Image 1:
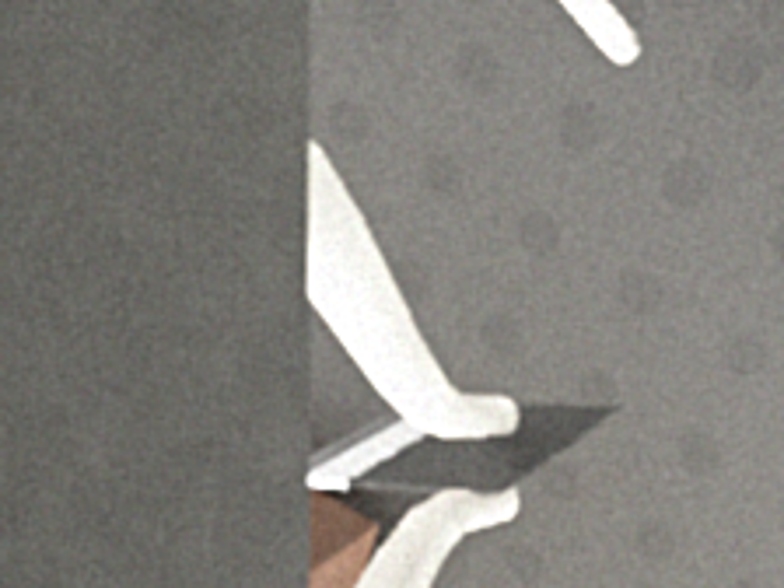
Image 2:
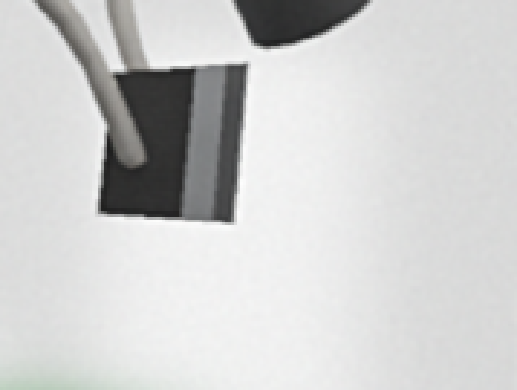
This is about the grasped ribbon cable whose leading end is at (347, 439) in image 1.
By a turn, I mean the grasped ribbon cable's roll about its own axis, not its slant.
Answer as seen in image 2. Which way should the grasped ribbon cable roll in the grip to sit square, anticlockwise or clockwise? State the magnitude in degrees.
20° anticlockwise
